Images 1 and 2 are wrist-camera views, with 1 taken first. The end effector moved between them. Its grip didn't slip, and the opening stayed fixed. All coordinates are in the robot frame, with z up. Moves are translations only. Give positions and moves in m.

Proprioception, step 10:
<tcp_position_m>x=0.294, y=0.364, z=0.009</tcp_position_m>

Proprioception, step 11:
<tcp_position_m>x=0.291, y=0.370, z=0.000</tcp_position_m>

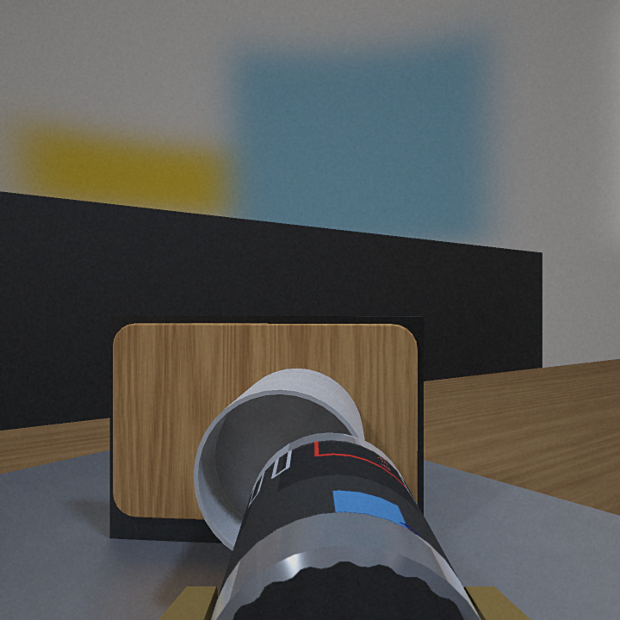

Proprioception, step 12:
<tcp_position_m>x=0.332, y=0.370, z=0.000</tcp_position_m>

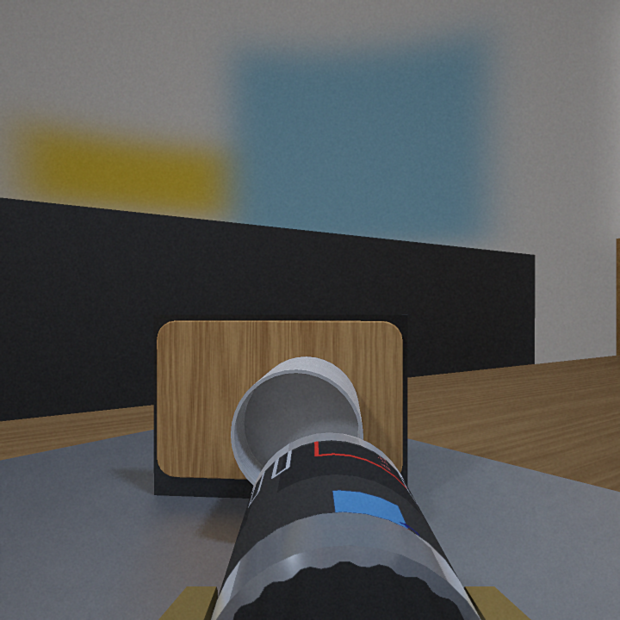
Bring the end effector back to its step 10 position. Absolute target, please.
x=0.294, y=0.364, z=0.009
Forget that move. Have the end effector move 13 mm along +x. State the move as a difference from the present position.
x=0.013, y=0.000, z=0.000
